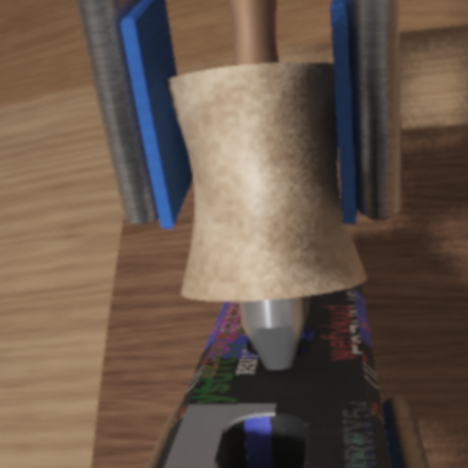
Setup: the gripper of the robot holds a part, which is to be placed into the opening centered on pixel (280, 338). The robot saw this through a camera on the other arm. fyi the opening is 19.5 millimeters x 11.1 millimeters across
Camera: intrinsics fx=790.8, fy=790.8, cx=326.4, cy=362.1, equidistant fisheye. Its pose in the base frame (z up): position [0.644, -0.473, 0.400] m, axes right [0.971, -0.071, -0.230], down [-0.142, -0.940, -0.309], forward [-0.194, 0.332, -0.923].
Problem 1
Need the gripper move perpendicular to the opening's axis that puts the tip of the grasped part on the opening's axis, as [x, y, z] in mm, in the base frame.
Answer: [-3.1, 10.4, -12.0]
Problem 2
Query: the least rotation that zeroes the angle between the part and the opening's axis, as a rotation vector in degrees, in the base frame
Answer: [5, 1, -3]
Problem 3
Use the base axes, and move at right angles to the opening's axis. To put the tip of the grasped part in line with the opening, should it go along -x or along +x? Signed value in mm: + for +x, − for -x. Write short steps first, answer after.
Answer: Move right ≈ 0.2 mm, along [0.96, -0.01, -0.27]
Move to the far side ≈ 16.2 mm, along [-0.20, 0.64, -0.74]
x: 0.2 × 0.96 + 16.2 × -0.2 = -3.0 mm
Answer: -3.0
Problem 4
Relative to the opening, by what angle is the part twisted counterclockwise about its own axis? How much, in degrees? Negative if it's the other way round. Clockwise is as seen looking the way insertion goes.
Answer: -3
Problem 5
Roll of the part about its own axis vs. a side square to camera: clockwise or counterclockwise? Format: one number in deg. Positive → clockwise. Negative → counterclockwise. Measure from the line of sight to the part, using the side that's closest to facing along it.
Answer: 8
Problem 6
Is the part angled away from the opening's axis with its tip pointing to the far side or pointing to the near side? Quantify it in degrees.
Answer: Near side, 6°
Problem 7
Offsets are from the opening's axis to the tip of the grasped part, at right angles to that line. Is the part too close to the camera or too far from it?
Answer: Too close
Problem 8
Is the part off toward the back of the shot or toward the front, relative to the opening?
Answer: Toward the front
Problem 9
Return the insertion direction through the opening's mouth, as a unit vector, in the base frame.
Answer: [-0.18, -0.77, -0.62]
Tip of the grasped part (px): [280, 363]
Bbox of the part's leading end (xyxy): [265, 356, 294, 369]
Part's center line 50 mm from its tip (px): [256, 50]
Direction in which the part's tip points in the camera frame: [0.07, 0.97, 0.25]
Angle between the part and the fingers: 29°
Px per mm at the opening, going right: 5.5
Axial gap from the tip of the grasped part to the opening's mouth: 1.2 mm
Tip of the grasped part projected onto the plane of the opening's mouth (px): [280, 370]
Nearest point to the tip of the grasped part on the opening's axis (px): [280, 332]
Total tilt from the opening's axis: 7°
